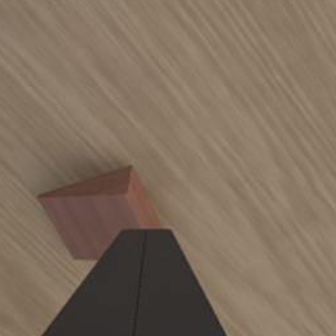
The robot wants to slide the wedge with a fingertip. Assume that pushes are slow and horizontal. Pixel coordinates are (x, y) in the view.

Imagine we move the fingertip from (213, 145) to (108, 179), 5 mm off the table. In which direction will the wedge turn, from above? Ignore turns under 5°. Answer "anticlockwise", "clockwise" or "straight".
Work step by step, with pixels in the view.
In the view, it goes mostly left.
The center of mass is at (112, 219). Projected to the push's height, it's at (113, 214).
The push's line passes above the center of mass.
Pushing left, above the center of mass, turns it counterclockwise.
Answer: anticlockwise
